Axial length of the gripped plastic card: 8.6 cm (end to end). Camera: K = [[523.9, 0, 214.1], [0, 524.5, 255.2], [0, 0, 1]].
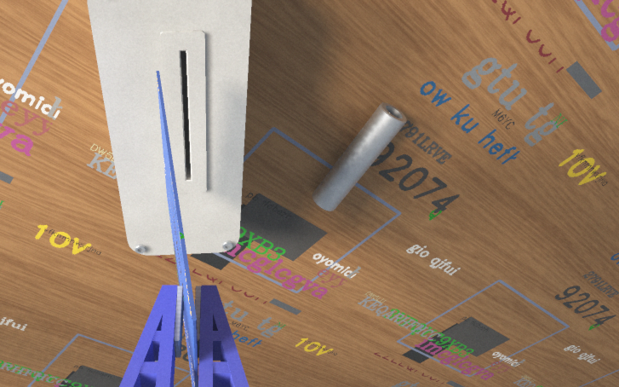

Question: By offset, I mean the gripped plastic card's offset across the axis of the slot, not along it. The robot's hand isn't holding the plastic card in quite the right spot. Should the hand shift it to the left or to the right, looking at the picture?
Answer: It should shift it to the right.
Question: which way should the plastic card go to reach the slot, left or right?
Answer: right
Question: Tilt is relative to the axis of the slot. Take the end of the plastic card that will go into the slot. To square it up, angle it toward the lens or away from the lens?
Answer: Away from the lens
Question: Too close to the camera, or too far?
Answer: Too close.
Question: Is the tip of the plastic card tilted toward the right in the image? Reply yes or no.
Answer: no
